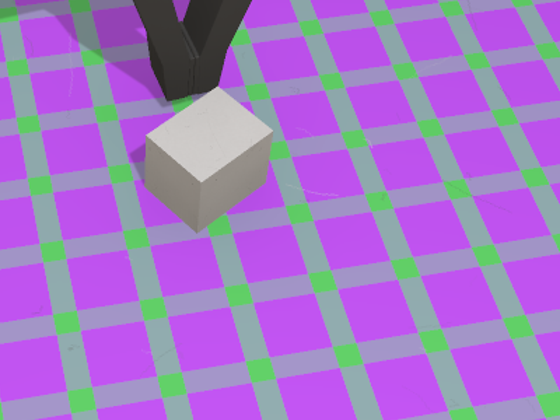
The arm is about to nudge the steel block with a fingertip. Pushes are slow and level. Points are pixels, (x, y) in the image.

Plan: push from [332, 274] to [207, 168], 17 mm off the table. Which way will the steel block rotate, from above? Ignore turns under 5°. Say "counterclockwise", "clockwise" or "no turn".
clockwise
